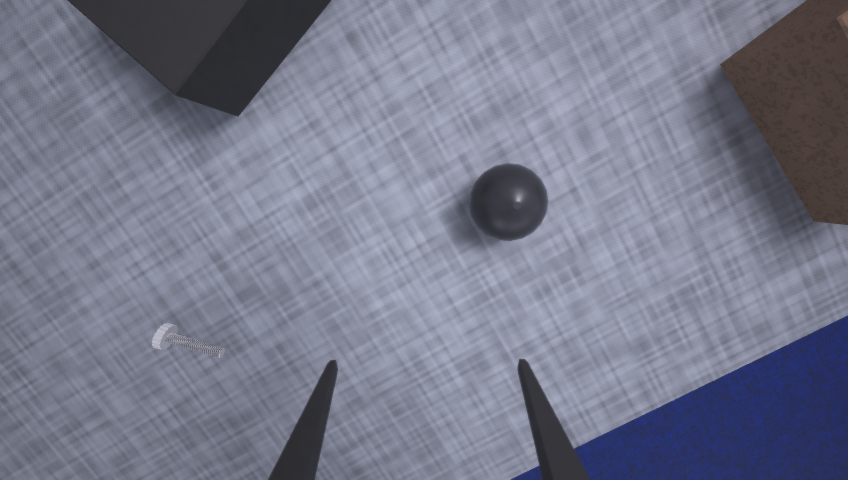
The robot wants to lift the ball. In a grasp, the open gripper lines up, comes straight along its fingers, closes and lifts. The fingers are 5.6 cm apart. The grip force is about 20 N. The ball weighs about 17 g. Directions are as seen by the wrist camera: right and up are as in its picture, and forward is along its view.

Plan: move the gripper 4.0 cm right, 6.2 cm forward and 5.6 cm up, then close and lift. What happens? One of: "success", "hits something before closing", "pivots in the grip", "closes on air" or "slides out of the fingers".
success

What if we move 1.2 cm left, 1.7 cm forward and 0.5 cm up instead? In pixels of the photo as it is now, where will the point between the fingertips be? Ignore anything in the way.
[393, 334]
